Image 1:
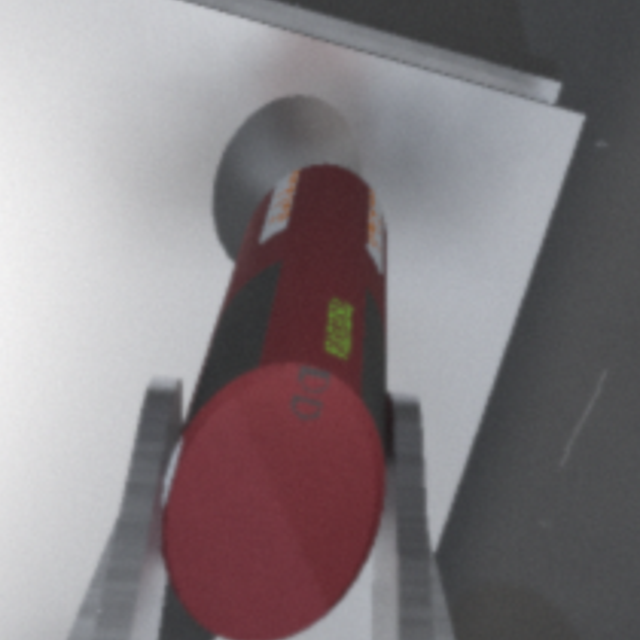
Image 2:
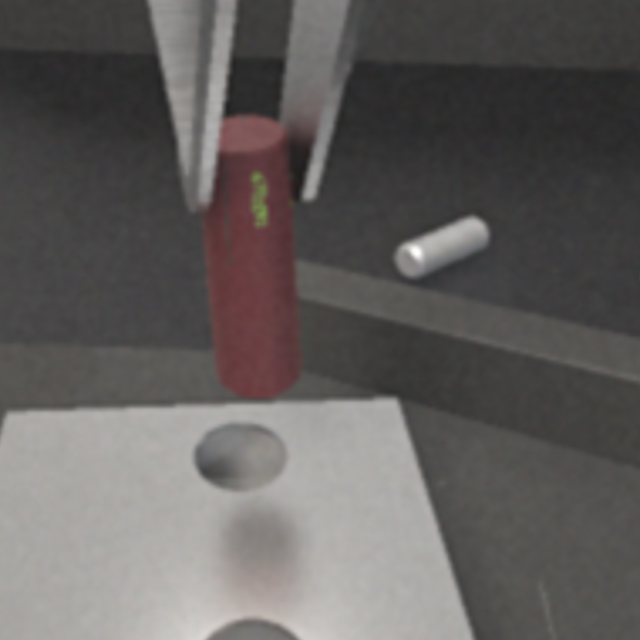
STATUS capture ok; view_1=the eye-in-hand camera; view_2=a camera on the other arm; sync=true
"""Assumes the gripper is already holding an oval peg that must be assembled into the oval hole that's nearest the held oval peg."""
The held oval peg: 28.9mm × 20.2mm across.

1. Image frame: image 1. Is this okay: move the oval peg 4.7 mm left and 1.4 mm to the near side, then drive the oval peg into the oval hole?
No. Tilt the oval peg's rear end 3 degrees right, pivoting on its tip. Then make that move, and push it straight in.

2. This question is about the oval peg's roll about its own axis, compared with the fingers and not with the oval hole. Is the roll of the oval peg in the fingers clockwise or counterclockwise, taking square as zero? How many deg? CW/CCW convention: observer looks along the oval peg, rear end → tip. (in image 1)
clockwise, 10 degrees

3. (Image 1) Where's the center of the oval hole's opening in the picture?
(286, 189)

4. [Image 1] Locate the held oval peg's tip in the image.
(312, 258)

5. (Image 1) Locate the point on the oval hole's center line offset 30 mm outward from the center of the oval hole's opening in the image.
(277, 268)

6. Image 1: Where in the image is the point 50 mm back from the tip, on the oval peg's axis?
(278, 463)

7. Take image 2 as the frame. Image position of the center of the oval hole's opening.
(240, 455)

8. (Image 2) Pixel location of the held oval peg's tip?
(258, 370)

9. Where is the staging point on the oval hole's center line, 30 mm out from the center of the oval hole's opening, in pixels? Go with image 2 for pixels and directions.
(237, 344)

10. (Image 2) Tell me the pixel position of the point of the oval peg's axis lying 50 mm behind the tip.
(243, 168)

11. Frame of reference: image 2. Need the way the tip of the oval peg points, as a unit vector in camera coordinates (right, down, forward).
[0.07, 0.92, 0.39]

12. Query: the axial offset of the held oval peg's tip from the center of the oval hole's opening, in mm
23.0 mm

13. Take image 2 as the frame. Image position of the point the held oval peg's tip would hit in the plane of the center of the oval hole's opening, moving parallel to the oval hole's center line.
(260, 455)

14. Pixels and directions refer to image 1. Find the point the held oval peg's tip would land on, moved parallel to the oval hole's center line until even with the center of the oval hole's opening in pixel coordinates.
(315, 199)
